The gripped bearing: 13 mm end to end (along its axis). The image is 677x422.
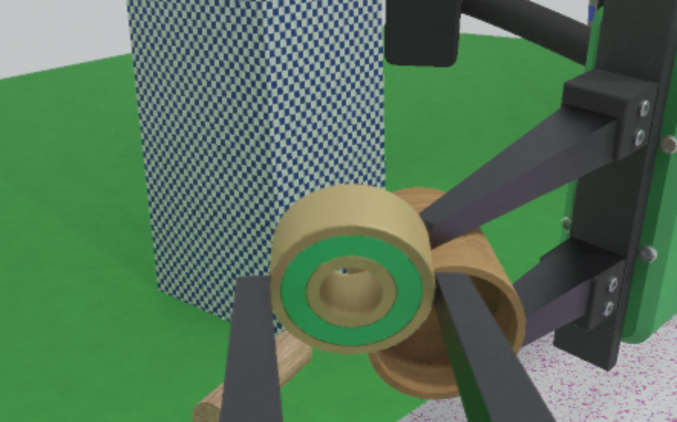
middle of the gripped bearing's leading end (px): (350, 250)
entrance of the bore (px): (446, 335)
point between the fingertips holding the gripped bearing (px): (350, 283)
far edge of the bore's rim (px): (463, 389)
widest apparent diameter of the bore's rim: 145 px
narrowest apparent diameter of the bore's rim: 116 px
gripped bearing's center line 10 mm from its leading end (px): (350, 282)
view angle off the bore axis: 37°
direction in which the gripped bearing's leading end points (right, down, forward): [0.05, -0.55, 0.83]
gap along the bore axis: 6.7 mm
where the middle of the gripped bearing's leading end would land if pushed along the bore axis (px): (346, 234)
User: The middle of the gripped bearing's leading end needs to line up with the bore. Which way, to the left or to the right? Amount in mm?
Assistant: 13.0 mm right
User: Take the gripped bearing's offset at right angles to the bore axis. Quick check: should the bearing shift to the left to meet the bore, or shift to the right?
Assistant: It should shift to the right.
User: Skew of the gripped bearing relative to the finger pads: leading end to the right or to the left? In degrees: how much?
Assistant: 7° right
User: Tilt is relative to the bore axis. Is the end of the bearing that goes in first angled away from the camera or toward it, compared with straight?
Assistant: toward
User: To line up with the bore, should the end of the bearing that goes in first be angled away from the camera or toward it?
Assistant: away
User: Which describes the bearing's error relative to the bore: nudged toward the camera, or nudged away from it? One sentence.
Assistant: It's nudged toward the camera.
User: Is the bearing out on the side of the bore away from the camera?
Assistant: No
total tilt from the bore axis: 9°
